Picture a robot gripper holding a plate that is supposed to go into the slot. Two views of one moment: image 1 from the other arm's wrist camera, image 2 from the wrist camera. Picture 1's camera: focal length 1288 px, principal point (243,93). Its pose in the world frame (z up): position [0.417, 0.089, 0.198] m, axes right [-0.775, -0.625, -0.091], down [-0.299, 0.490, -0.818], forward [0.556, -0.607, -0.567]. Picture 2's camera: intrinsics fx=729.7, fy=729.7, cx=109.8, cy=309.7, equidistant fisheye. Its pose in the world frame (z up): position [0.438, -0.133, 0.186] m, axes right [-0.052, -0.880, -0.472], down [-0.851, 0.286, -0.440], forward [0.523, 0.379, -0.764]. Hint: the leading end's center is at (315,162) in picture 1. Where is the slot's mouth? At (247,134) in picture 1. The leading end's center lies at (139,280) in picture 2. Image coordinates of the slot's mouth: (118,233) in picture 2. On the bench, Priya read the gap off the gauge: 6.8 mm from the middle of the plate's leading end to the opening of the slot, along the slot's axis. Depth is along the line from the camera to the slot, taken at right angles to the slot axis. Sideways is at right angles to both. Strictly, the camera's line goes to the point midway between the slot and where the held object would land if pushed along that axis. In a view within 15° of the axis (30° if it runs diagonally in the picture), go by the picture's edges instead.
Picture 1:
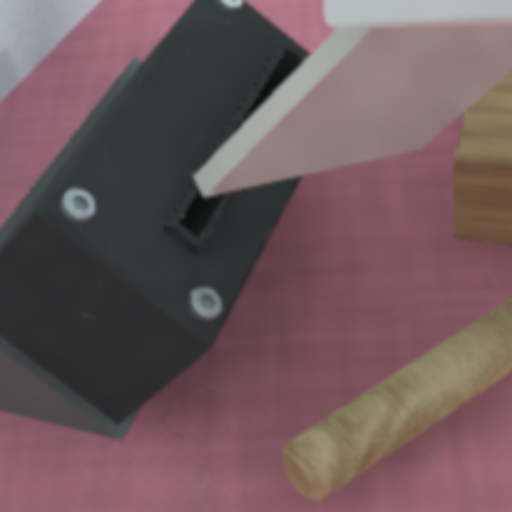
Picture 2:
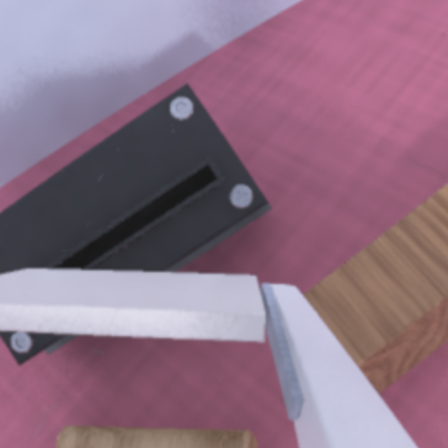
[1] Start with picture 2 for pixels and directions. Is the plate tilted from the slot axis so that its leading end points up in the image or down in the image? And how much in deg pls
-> 0.2° up
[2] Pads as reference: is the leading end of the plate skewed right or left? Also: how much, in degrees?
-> 10.7° right
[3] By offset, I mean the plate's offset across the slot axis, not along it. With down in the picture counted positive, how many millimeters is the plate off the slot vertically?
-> 12 mm
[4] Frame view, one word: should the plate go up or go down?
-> up
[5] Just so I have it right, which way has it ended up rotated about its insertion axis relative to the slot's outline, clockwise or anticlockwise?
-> Clockwise
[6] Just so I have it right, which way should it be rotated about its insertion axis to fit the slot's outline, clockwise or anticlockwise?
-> Anticlockwise
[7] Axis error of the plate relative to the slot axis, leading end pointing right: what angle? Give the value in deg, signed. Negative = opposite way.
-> +1.1
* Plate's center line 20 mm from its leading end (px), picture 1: (372,108)
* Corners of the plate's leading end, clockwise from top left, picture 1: (193,176), (410,132), (420,149), (203,197)
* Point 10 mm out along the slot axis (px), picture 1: (273,107)
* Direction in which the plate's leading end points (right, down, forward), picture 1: [-0.51, 0.54, 0.67]
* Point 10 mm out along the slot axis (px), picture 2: (113,234)
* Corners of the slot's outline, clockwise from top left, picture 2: (24,287), (208,164), (217,178), (33,301)
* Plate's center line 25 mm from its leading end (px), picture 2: (123,288)
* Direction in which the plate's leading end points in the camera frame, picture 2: [0.18, -0.12, 0.98]
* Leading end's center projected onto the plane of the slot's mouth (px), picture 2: (142,278)
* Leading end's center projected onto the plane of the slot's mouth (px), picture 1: (296,179)
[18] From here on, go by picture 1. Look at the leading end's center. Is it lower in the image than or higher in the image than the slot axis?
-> Lower
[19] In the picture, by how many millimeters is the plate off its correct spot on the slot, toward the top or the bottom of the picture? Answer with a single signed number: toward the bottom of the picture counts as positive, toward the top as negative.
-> +14 mm
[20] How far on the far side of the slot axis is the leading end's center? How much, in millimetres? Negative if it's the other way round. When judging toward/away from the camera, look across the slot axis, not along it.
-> +1
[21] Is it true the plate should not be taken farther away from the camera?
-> Yes
